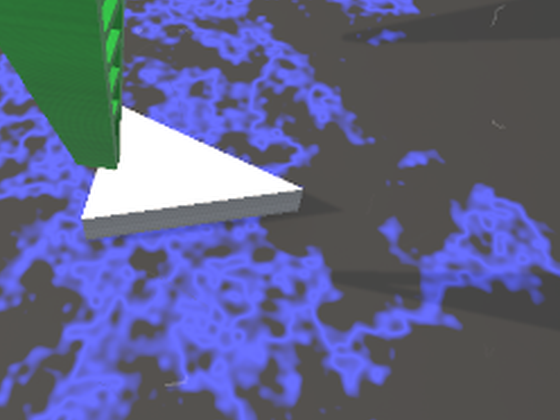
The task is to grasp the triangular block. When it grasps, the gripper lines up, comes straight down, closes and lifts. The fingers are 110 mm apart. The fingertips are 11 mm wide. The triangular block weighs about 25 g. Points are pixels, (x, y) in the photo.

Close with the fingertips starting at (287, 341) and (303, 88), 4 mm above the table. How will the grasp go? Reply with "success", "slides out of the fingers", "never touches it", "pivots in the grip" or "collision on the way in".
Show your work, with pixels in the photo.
Way in: clear.
The fingers overlap it by 11 mm from their tips.
Width at the pads: 4 mm
Once gripped, the pads press on it about 20° from head-on.
Weight: about 25 g
Center of mass: (167, 179), 46 mm horizontally from the middle of where it's gripped
The pads can hold that.
Answer: success
